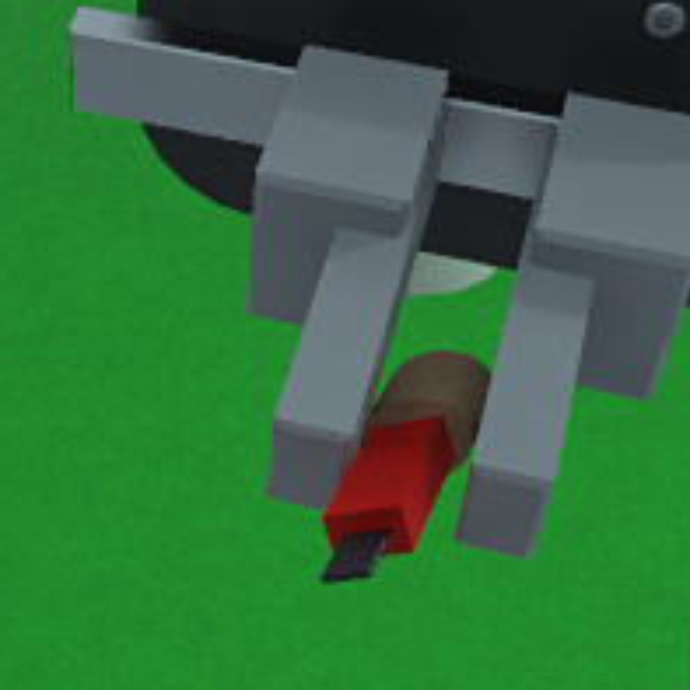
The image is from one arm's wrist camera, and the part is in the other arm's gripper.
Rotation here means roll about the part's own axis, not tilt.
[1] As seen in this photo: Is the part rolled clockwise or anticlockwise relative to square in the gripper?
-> anticlockwise

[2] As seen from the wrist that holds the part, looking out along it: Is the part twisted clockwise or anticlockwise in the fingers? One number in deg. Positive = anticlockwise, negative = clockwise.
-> -26.2

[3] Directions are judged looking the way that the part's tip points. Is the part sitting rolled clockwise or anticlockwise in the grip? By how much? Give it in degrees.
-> clockwise, 26.2°
